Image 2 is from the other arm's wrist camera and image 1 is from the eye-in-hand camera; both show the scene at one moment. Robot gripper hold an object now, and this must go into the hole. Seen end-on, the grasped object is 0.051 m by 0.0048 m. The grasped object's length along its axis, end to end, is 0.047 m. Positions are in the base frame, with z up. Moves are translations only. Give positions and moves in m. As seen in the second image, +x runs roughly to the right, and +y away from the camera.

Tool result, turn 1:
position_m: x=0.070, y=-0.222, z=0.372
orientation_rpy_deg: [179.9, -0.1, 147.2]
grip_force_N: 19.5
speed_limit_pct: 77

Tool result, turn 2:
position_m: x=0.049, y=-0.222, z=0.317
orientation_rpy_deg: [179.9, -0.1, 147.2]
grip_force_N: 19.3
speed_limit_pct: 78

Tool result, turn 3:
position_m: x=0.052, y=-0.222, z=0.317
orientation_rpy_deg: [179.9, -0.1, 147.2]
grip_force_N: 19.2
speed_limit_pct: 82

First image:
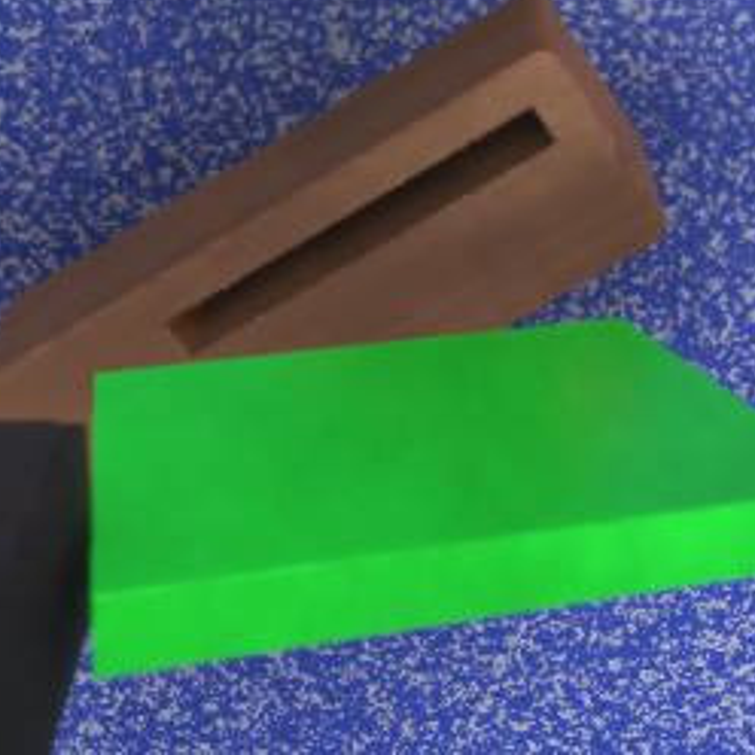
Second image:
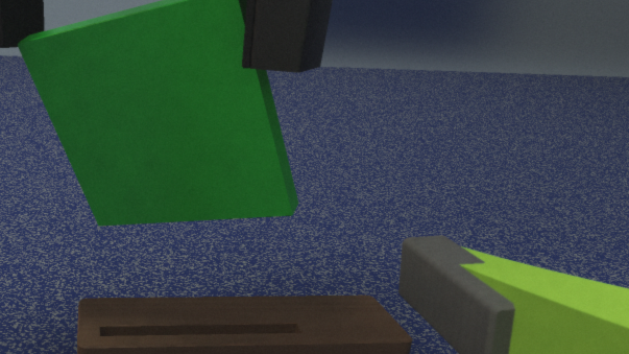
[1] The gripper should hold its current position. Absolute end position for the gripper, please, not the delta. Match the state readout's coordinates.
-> x=0.052, y=-0.222, z=0.317
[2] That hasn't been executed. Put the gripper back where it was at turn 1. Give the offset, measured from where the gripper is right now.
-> x=0.018, y=0.000, z=0.055
